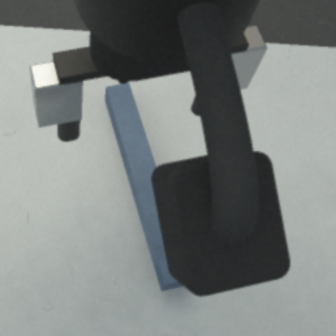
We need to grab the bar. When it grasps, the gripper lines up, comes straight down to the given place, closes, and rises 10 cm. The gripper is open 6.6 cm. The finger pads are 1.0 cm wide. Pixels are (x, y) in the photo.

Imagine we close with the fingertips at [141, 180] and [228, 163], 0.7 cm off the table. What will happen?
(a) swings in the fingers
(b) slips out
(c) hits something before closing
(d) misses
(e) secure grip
c
